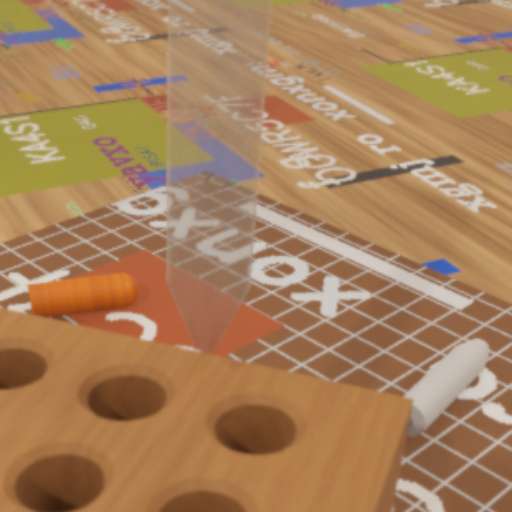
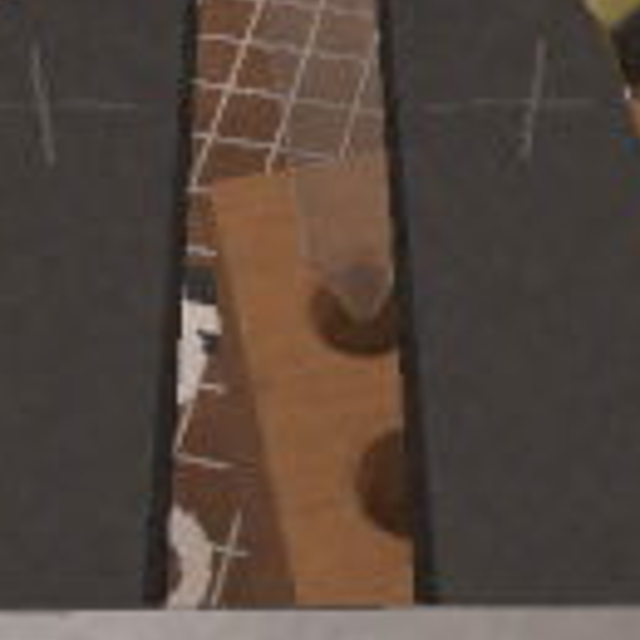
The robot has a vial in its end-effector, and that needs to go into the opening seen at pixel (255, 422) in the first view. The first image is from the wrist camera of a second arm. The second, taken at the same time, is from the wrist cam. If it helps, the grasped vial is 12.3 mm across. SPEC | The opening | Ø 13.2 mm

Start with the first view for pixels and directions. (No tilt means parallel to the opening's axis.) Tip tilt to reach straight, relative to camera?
4° away from the camera.
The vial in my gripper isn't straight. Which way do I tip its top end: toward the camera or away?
Toward the camera.
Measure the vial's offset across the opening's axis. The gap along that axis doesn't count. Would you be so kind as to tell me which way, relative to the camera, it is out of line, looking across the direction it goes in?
Away from the camera
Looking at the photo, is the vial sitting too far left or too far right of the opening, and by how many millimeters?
Too far left, 8.0 mm
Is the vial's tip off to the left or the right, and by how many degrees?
The left, 2°
